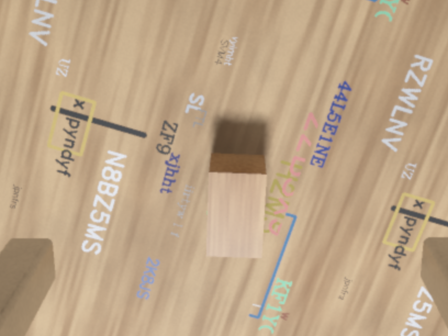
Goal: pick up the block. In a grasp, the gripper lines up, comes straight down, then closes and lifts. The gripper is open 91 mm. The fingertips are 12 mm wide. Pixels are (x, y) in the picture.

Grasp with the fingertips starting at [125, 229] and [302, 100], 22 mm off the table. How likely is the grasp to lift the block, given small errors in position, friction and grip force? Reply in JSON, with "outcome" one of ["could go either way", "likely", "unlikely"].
{"outcome": "unlikely"}
